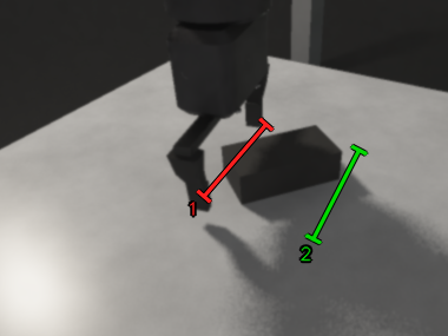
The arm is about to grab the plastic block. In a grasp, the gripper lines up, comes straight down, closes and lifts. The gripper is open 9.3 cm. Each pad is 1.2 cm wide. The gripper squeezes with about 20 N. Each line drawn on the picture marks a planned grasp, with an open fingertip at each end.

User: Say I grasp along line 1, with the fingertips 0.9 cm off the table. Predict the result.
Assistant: It slips out as the fingers close.
